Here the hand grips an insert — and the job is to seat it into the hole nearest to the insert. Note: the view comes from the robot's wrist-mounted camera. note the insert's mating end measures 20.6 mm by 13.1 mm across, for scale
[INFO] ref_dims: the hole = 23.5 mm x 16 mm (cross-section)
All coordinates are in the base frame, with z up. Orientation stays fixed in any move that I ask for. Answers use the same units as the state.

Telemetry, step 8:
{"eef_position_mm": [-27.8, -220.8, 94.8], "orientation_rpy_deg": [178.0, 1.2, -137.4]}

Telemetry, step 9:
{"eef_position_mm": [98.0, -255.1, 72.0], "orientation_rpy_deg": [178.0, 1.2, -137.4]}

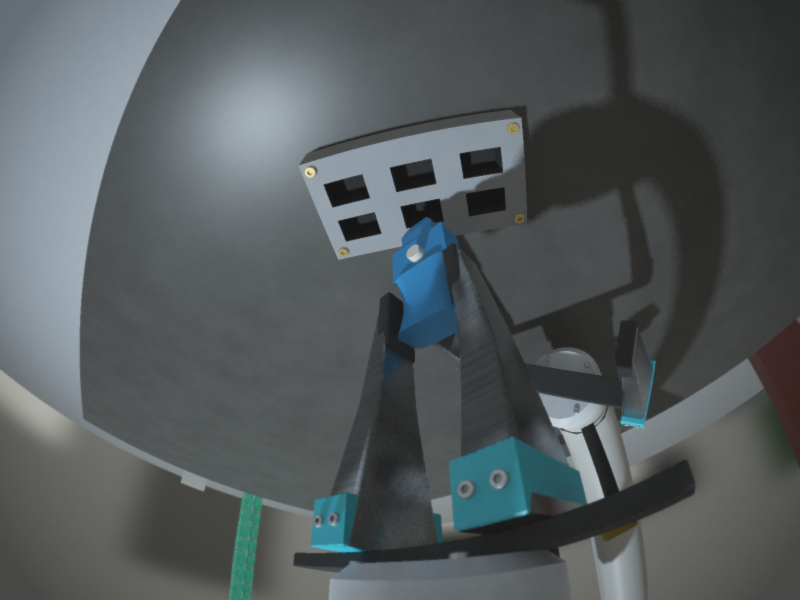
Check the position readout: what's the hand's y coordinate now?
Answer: -255.1
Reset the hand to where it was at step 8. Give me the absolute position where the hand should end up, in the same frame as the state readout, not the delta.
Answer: [-27.8, -220.8, 94.8]
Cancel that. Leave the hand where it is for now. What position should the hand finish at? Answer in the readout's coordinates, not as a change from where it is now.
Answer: [98.0, -255.1, 72.0]
